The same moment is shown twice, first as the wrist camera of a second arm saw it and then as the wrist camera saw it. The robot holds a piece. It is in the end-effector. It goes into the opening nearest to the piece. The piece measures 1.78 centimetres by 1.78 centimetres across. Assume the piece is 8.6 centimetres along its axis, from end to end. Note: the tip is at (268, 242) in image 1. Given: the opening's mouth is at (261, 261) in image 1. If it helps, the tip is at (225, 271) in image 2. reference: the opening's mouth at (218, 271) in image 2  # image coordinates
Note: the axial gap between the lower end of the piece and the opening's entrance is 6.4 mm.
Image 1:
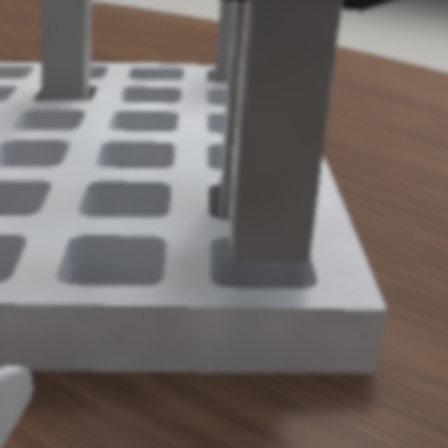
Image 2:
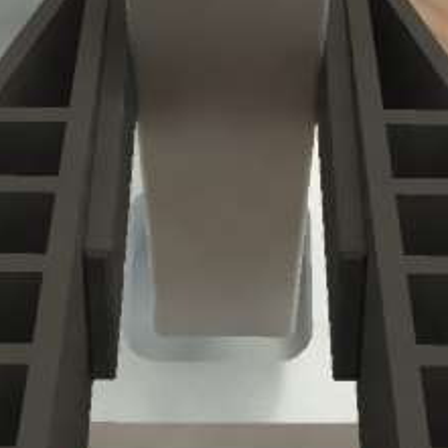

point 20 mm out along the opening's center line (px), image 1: (268, 184)
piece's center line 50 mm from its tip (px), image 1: (289, 28)
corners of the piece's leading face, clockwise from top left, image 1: (228, 224), (301, 227), (311, 262), (231, 260)
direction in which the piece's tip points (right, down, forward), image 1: [-0.13, 0.84, 0.53]
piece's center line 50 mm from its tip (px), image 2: (226, 92)
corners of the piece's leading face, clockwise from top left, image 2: (158, 207), (293, 208), (294, 337), (154, 336)
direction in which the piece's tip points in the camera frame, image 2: [-0.02, 0.50, 0.87]
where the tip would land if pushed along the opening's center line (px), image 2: (225, 289)
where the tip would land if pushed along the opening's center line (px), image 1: (265, 267)
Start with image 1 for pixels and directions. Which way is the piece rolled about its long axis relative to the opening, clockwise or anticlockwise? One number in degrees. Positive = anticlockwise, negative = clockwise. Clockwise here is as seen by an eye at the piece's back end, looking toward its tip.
0
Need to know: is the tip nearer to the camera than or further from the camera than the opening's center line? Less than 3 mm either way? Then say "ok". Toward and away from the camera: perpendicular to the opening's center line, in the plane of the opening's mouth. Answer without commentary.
ok
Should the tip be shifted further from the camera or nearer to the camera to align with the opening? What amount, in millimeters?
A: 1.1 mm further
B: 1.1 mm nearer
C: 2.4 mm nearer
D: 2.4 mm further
D
